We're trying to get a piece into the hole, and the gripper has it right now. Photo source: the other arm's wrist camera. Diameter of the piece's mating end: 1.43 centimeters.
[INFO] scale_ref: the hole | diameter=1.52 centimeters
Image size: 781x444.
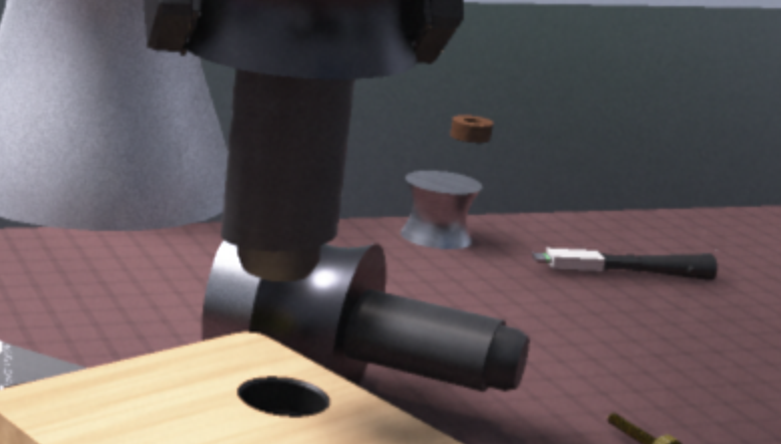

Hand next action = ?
Move the piece 4 mm right and 1 mm to the far side. Then slide it straight in.
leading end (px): (276, 268)
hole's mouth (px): (283, 396)
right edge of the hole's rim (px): (326, 401)
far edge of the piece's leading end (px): (277, 256)
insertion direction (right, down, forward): [-0.07, 0.94, 0.33]
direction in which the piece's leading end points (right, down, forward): [-0.06, 0.94, 0.34]
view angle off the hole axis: 65°
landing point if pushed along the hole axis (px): (262, 395)
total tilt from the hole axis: 1°
